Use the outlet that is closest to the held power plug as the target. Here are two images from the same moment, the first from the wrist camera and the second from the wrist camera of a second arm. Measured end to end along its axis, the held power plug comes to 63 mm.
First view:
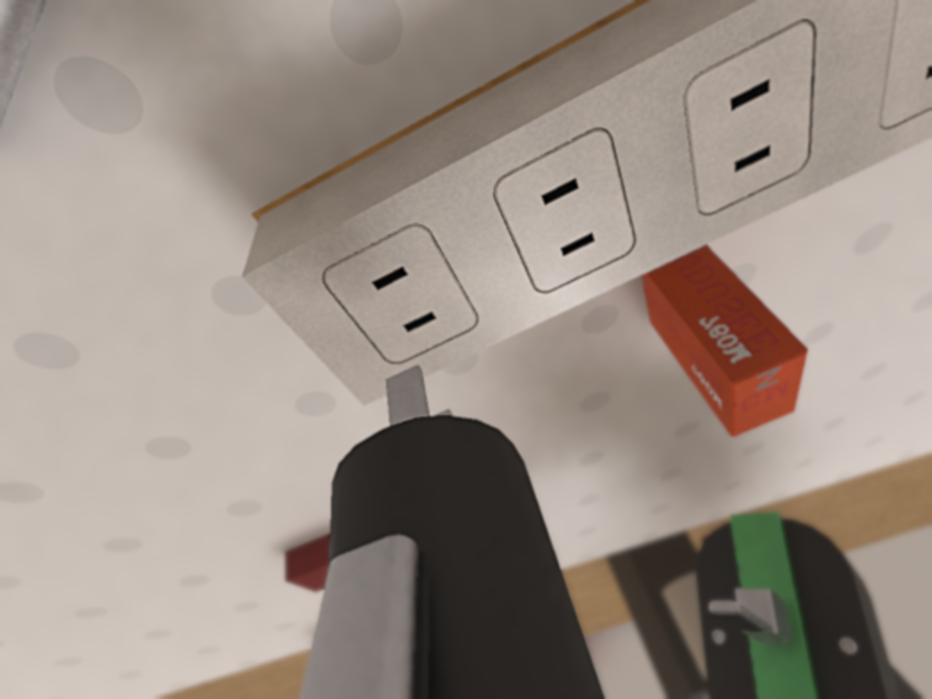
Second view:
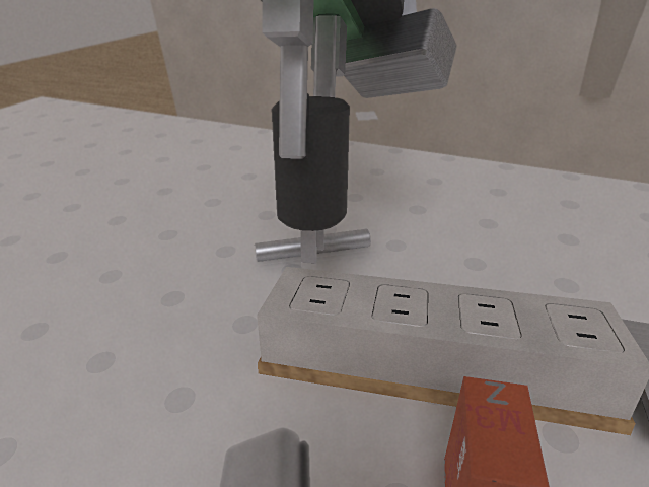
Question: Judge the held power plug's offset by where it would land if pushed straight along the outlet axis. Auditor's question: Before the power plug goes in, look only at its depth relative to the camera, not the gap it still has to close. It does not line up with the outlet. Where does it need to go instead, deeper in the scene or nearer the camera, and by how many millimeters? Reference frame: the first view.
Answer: Nearer the camera, 5 mm
